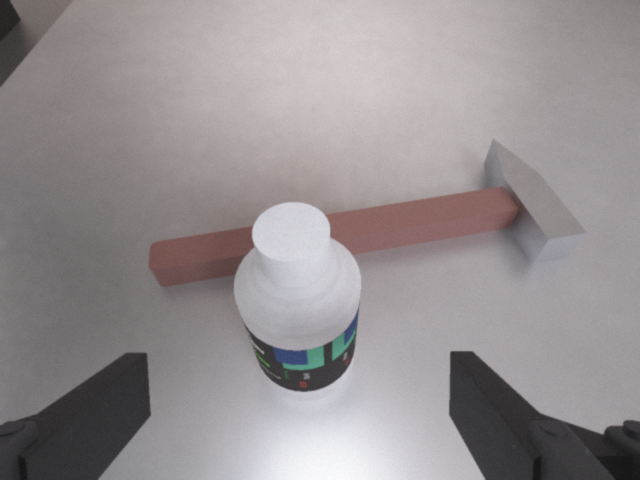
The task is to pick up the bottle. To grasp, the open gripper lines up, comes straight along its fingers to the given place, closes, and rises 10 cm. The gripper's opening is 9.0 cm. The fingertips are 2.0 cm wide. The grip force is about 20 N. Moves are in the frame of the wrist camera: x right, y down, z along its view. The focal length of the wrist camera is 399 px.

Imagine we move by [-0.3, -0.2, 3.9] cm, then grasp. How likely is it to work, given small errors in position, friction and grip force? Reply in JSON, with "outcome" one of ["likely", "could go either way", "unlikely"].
{"outcome": "unlikely"}

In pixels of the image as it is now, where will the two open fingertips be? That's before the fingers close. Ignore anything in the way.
[183, 344] and [409, 343]

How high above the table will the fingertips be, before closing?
6.7 cm
